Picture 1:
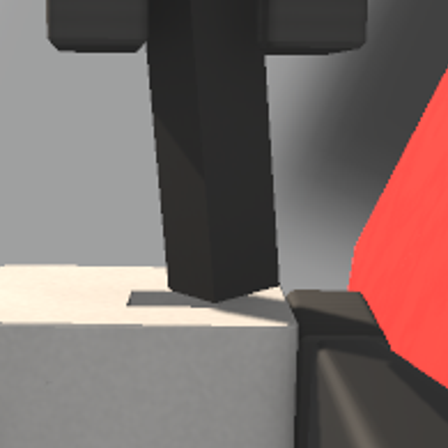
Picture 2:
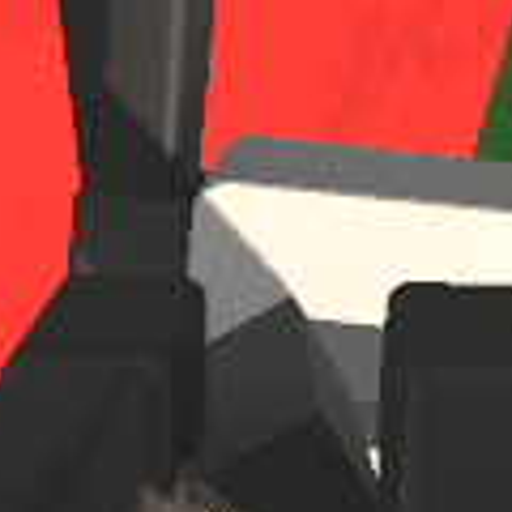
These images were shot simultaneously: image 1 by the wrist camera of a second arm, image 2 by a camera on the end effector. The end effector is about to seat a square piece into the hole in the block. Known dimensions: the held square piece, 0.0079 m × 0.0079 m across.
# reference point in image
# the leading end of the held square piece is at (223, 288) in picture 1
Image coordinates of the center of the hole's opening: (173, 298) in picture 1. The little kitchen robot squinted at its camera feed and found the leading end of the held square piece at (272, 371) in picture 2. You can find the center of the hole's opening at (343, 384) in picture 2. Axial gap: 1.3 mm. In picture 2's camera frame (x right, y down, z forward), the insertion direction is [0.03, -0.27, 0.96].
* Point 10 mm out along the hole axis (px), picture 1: (175, 199)
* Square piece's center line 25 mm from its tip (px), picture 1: (203, 29)
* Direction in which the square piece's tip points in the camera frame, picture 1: [0.09, 0.95, 0.28]
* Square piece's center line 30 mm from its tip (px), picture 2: (289, 486)
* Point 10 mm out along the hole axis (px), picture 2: (336, 430)
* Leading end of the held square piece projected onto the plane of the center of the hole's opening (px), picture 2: (273, 366)
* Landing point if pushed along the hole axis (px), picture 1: (223, 301)
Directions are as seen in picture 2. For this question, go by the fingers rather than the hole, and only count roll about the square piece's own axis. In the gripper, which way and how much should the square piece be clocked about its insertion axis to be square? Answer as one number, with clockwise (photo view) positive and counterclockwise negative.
30°
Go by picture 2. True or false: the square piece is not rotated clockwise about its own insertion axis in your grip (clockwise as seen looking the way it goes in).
True
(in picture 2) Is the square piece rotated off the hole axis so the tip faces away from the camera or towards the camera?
Away
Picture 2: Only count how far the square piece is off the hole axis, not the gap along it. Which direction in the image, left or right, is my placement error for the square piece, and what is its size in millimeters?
Left, 5 mm
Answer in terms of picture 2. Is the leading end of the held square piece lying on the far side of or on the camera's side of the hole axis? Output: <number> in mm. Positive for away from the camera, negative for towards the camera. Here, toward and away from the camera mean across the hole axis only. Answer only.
0
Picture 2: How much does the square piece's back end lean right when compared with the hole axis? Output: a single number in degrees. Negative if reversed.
5
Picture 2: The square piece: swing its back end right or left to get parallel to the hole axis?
Left
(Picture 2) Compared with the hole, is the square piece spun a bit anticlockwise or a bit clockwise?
anticlockwise
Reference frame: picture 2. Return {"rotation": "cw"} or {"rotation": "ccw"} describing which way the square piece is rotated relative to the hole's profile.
{"rotation": "ccw"}
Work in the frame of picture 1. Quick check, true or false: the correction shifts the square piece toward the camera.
False
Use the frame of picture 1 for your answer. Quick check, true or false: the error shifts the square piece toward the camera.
True
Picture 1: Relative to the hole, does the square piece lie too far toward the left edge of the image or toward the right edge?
It lies too far toward the right edge.
